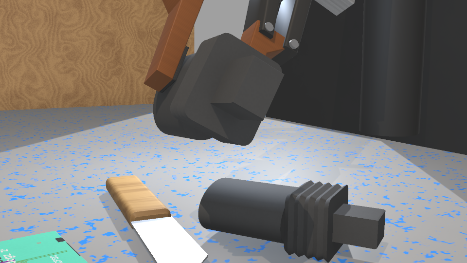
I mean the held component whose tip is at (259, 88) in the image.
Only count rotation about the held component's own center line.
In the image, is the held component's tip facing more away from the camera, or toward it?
Toward
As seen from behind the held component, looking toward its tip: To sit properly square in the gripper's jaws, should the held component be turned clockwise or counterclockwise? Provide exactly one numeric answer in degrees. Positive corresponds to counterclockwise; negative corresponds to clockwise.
1
